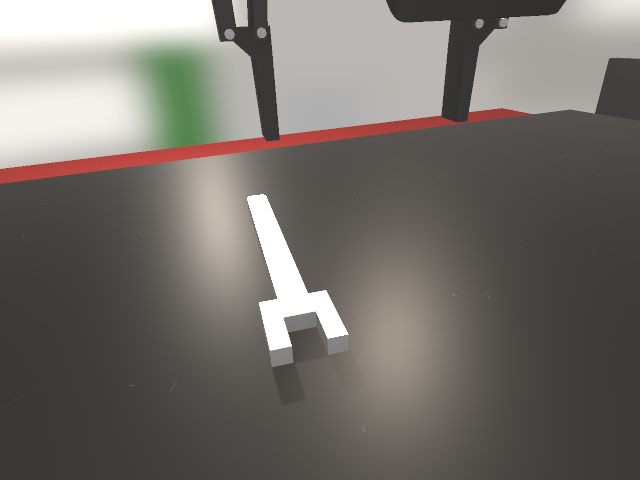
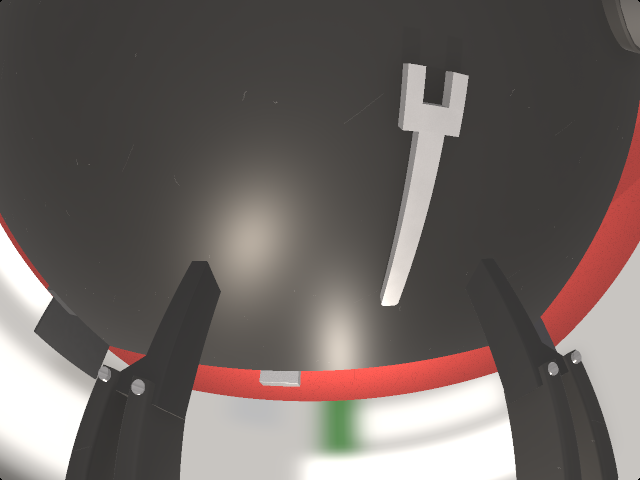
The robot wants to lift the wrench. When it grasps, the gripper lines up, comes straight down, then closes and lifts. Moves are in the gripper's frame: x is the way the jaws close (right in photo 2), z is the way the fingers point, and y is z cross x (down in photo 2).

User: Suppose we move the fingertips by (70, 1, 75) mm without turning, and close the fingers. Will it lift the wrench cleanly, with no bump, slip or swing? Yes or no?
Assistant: No

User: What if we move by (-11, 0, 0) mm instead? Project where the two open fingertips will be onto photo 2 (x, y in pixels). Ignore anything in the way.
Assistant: (192, 276) and (452, 276)

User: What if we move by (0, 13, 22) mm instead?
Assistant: (235, 262) and (446, 260)

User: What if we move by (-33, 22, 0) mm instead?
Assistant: (172, 304) and (391, 311)

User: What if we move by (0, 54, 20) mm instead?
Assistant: (251, 312) and (425, 309)

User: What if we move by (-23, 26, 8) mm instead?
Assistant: (194, 298) and (406, 301)

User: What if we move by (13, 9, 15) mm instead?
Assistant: (256, 267) and (474, 263)
